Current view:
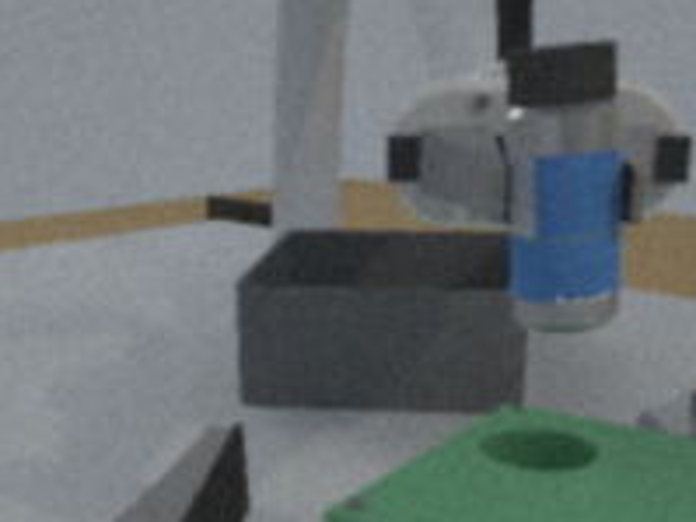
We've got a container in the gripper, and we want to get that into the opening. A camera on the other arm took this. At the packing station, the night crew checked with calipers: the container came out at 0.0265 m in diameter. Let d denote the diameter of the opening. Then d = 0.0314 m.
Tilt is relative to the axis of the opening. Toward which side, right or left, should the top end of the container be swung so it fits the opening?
right
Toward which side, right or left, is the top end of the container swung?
left
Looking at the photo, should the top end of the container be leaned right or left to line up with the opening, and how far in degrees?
Right, 5°
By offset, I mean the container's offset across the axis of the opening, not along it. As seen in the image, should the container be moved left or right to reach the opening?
Left
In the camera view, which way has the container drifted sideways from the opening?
To the right
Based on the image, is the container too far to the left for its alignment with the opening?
No
